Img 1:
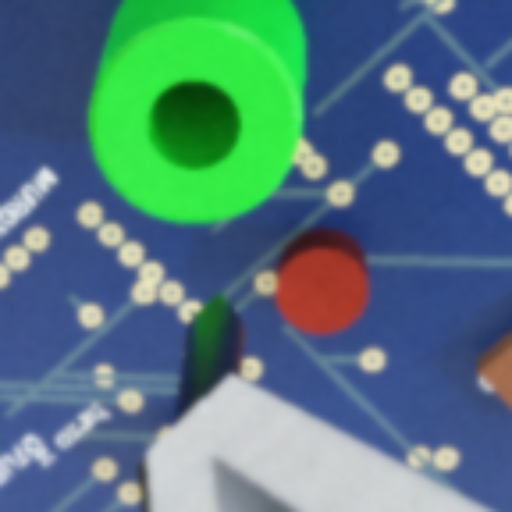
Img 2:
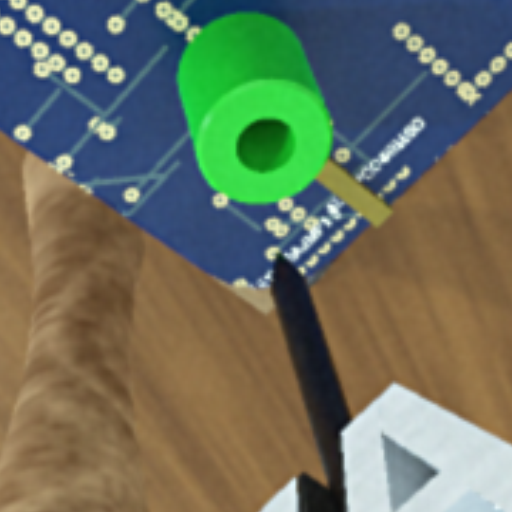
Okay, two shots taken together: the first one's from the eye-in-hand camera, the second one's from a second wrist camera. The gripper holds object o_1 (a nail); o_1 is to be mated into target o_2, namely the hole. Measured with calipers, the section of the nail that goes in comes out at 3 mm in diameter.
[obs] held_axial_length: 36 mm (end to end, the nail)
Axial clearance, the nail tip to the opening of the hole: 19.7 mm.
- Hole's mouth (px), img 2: [265, 145]
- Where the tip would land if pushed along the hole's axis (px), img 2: [238, 126]
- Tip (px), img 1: [220, 297]
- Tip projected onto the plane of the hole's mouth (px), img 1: [235, 162]
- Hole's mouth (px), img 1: [194, 125]
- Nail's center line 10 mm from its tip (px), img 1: [210, 381]
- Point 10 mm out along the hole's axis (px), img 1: [183, 187]
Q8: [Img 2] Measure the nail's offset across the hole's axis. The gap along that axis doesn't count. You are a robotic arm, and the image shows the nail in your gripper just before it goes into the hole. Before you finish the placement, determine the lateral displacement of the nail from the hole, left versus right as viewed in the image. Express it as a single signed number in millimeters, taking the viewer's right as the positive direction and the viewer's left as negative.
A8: -2 mm
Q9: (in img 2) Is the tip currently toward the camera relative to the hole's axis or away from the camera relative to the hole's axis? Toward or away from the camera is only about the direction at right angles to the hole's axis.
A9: Toward
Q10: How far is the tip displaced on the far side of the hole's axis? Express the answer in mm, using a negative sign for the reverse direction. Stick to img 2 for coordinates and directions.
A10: -3
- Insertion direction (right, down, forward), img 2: [-0.15, -0.71, 0.69]
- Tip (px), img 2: [278, 253]
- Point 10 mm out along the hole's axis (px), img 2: [286, 206]
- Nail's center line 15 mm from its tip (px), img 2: [316, 373]
